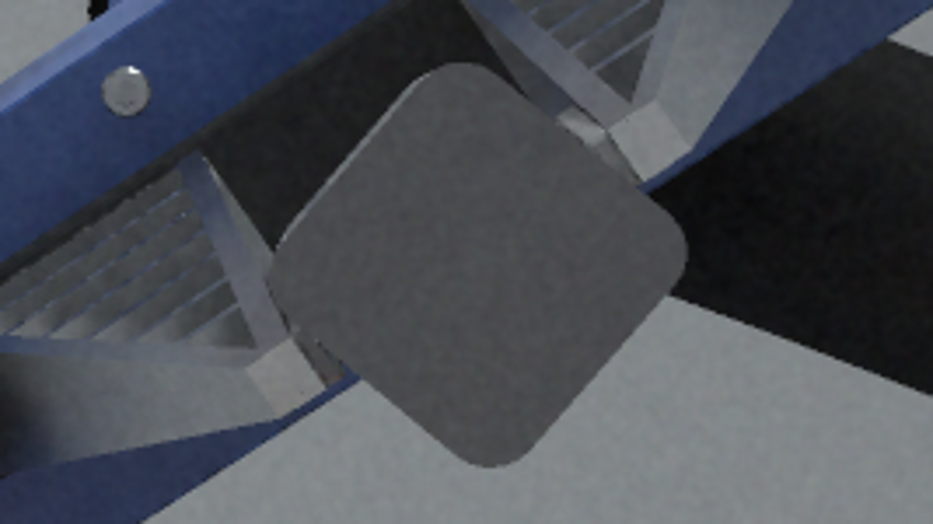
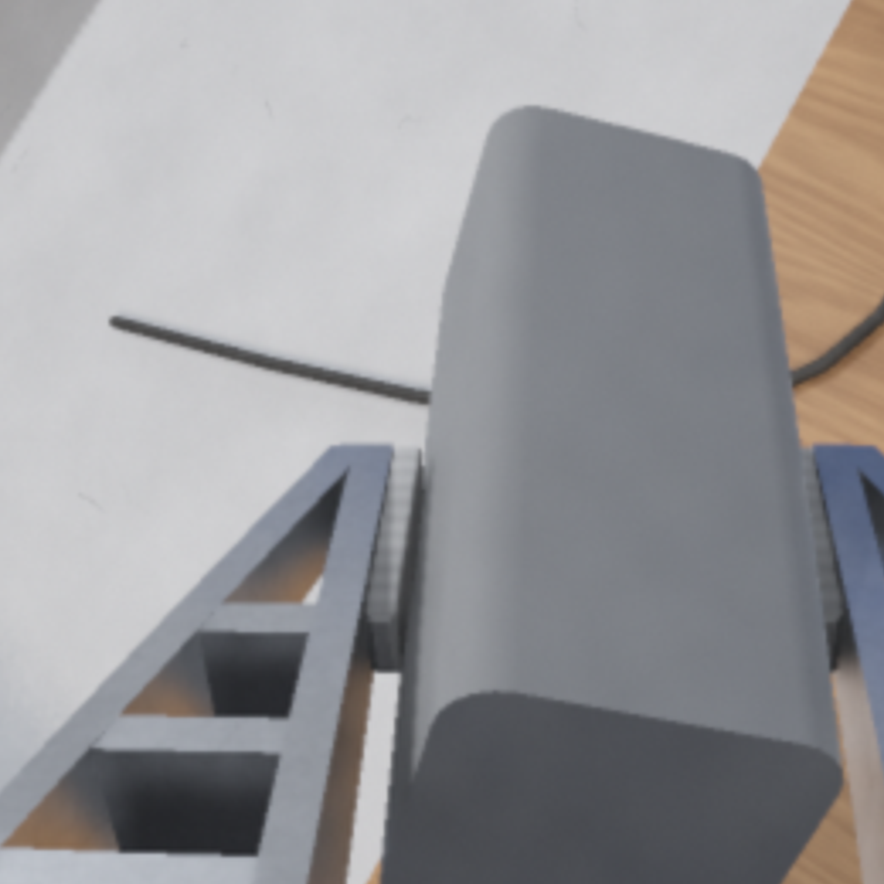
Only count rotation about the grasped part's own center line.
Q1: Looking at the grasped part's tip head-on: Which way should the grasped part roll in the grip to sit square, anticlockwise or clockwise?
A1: Clockwise
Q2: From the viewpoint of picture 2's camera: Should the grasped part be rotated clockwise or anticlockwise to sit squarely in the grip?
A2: Anticlockwise
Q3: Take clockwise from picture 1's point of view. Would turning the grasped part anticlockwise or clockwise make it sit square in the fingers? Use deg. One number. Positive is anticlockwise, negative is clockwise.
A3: -16
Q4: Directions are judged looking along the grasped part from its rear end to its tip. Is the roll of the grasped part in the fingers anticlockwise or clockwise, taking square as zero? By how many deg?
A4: 16 degrees clockwise
